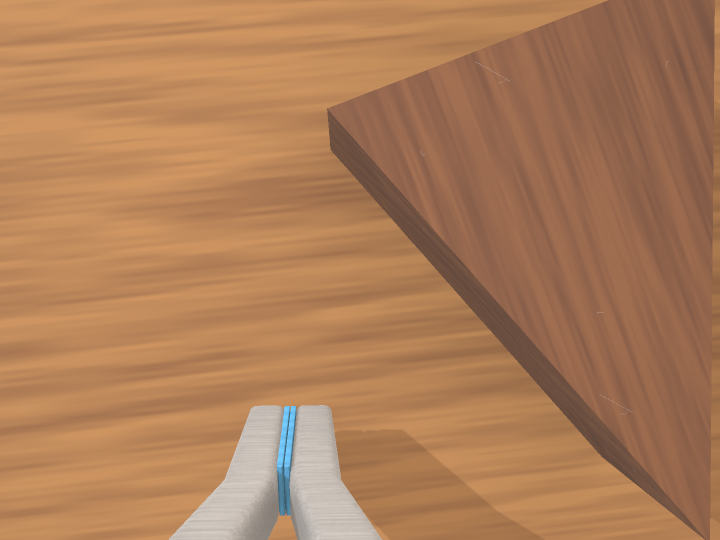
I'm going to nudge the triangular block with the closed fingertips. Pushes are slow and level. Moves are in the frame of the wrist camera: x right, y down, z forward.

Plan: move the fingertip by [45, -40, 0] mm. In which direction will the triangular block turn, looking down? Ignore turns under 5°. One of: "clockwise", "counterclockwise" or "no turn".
no turn

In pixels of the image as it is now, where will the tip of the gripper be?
[509, 234]

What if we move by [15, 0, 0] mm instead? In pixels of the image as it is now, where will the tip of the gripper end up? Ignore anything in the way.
[362, 429]

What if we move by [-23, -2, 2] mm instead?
[184, 418]

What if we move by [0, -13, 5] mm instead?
[294, 360]
